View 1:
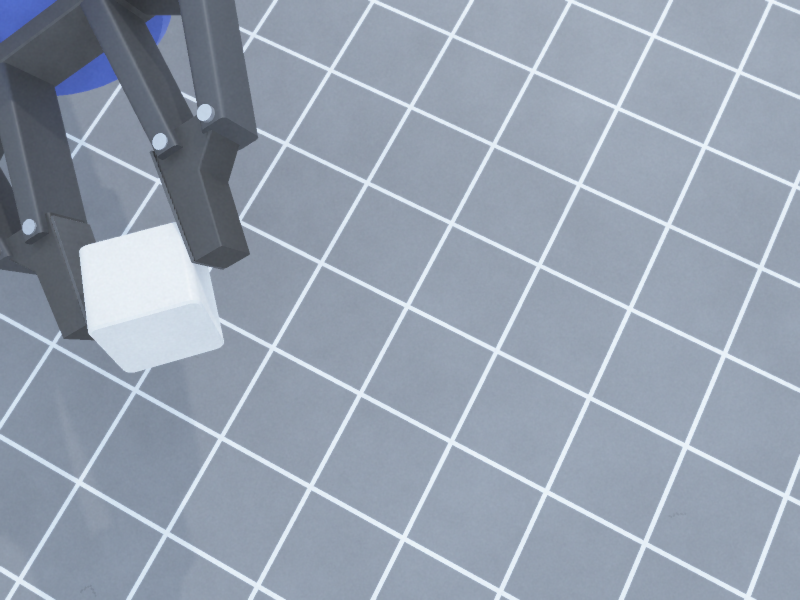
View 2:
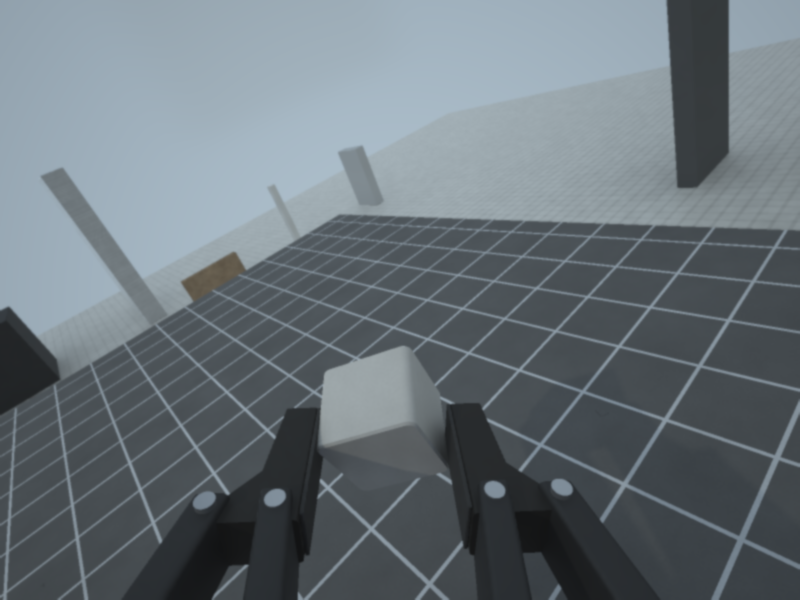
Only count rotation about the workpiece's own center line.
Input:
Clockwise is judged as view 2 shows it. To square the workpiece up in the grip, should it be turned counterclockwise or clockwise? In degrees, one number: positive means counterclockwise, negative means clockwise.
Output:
-24
